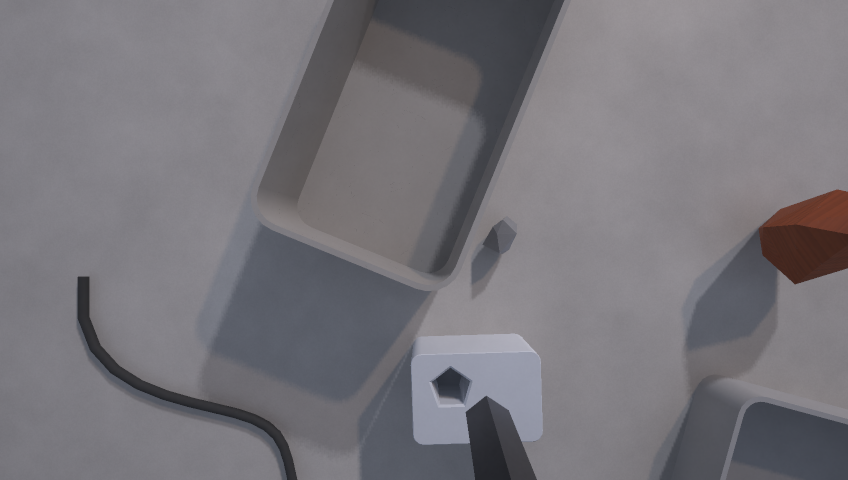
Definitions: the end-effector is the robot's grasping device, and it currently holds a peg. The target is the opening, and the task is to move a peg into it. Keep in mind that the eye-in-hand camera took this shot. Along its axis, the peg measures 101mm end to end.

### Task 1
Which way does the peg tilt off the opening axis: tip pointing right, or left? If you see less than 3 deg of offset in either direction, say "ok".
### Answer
ok

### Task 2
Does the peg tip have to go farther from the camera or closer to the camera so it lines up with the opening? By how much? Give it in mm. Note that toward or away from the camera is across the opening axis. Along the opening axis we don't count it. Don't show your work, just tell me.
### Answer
4 mm closer

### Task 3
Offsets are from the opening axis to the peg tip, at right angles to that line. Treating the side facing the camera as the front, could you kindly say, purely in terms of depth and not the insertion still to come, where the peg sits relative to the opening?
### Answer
Behind it

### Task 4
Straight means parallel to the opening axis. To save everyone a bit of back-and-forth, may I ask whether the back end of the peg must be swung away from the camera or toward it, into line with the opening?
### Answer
Away

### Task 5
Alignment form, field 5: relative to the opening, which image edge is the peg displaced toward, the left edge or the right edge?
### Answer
Right edge

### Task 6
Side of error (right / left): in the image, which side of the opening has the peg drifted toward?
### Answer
Right

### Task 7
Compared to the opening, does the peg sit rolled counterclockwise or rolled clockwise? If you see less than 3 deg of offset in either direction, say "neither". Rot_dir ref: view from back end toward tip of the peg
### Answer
neither

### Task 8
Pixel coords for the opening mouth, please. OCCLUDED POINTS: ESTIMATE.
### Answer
(451, 388)

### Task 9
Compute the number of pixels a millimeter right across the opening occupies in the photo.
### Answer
2.2

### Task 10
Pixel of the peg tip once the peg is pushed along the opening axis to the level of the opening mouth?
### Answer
(478, 390)
